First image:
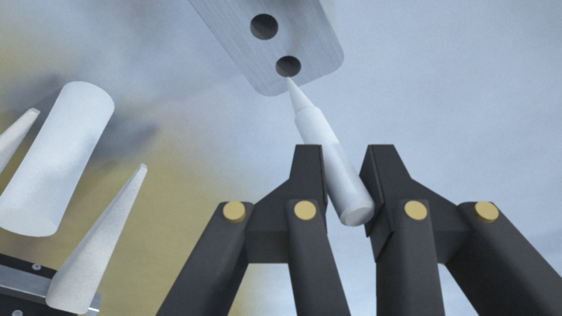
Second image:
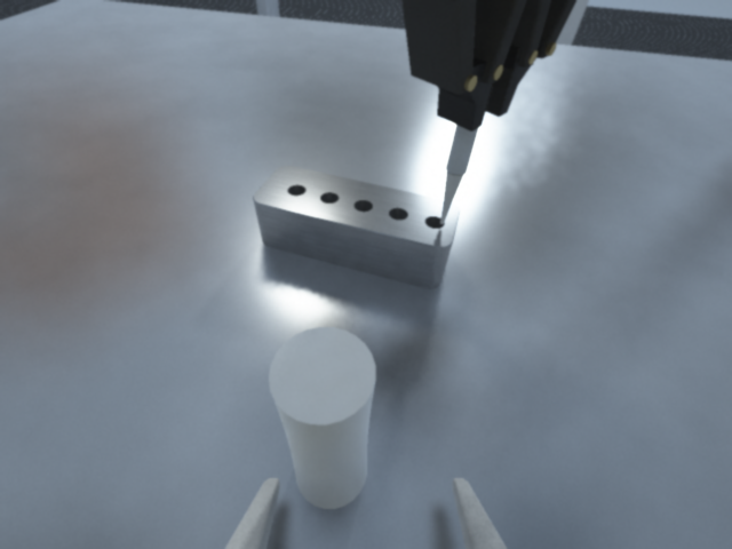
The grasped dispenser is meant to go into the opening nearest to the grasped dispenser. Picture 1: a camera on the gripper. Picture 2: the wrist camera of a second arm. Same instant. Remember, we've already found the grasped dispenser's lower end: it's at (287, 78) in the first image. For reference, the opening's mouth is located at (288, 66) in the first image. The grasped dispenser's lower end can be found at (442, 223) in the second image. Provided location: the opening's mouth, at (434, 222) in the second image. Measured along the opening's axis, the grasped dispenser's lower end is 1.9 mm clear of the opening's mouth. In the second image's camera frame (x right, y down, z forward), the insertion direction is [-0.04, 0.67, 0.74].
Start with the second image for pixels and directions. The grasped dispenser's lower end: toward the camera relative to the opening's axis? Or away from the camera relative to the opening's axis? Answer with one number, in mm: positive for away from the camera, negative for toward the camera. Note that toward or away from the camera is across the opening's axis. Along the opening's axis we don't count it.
-2.1
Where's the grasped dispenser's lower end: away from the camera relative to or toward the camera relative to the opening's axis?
Toward
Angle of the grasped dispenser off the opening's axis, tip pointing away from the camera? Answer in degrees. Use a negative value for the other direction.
-15
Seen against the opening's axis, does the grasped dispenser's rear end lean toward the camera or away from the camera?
Away
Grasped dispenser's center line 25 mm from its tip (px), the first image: (307, 117)
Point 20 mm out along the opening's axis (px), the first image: (289, 102)
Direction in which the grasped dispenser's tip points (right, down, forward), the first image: [-0.24, -0.66, 0.71]
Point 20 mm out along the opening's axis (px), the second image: (442, 187)
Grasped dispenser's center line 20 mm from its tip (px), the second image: (452, 182)
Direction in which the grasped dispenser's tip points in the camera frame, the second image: [-0.13, 0.83, 0.54]
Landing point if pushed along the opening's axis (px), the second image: (441, 226)
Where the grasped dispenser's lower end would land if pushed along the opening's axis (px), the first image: (287, 75)
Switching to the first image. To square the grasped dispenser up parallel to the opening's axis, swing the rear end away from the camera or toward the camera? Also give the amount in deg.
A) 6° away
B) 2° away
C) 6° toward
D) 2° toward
A
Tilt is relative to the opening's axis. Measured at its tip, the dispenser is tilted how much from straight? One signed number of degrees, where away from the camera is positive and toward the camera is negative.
+6°
